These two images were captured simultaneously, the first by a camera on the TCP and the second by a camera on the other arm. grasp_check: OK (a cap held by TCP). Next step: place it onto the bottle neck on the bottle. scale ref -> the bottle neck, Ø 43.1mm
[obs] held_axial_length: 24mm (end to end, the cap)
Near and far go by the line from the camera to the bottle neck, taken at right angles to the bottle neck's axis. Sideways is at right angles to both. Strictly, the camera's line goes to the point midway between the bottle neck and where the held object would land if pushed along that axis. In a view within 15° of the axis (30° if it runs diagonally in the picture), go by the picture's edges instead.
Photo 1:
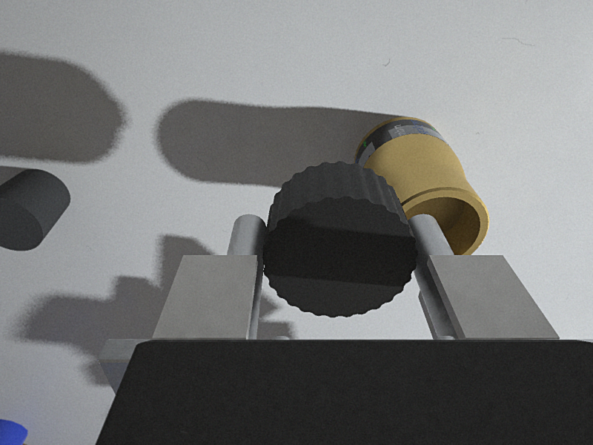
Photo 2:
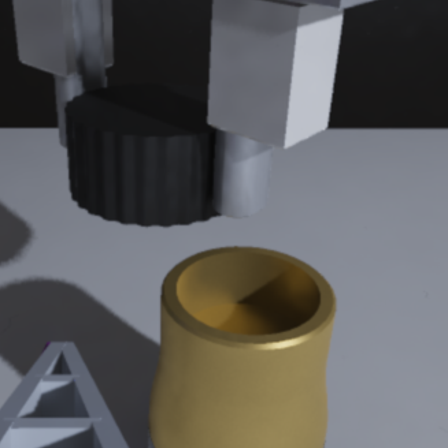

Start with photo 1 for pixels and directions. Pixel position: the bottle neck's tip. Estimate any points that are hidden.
(435, 234)
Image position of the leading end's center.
(334, 222)
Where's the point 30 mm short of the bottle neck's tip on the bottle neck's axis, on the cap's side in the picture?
(461, 286)
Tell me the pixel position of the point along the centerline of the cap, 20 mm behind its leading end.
(338, 256)
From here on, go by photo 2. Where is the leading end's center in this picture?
(156, 188)
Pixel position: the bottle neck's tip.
(248, 289)
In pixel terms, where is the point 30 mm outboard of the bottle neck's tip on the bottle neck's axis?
(258, 179)
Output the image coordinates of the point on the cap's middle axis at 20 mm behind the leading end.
(156, 121)
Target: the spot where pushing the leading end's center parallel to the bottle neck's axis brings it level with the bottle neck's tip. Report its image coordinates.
(156, 215)
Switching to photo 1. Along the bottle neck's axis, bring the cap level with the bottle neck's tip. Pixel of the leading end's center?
(332, 209)
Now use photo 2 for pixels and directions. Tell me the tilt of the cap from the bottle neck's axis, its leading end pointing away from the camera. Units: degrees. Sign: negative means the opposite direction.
-3
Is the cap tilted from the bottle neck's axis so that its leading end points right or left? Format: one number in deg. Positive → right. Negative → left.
0
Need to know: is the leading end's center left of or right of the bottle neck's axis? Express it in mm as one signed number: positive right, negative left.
-25
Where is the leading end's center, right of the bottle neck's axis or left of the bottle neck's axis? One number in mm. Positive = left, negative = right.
+25
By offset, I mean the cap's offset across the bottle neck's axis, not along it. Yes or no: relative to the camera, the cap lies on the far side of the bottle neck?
Yes
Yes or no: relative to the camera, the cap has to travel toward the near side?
Yes
